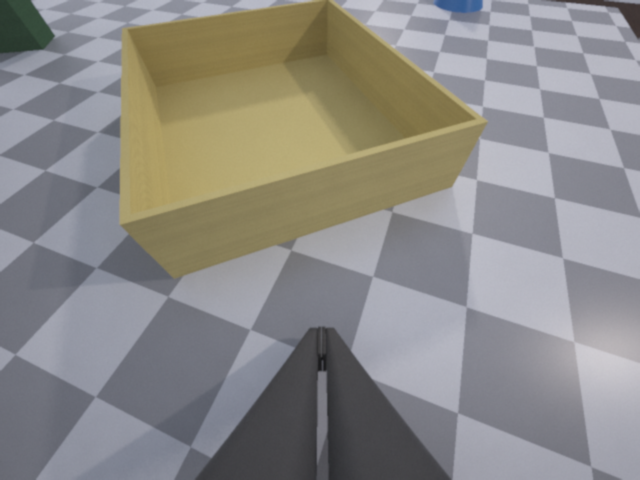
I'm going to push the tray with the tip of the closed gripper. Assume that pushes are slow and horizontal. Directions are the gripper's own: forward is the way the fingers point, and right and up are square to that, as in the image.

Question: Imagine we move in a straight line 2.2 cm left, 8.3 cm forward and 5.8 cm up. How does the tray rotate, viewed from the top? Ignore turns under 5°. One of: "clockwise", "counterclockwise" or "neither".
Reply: neither
